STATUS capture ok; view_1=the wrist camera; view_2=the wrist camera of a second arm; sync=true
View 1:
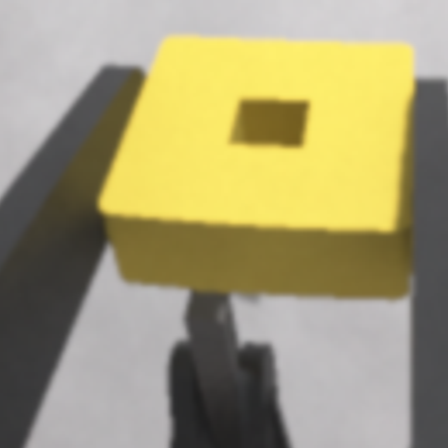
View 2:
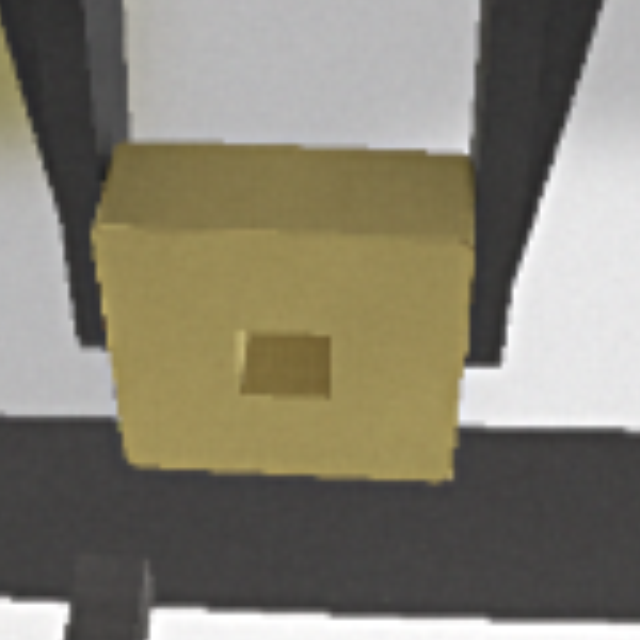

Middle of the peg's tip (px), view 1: (206, 304)
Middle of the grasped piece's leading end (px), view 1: (277, 194)
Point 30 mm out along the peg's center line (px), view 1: (178, 159)
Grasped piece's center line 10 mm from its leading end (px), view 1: (271, 137)
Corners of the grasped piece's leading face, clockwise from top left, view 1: (175, 104), (412, 114), (410, 302), (116, 283)
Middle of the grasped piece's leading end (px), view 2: (284, 365)
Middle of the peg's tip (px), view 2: (117, 576)
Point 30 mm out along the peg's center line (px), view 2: (162, 328)
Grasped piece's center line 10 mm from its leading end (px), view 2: (292, 293)
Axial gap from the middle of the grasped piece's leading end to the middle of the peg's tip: 25 mm
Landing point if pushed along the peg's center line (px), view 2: (261, 582)
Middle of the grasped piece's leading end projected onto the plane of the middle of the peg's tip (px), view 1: (290, 313)

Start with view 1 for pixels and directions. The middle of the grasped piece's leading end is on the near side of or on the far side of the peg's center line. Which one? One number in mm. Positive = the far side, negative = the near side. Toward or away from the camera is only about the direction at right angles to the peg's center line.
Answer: -4

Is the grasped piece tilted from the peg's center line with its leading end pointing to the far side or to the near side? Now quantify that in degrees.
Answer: 0 degrees

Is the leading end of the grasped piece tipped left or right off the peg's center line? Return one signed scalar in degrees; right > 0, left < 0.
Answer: 0
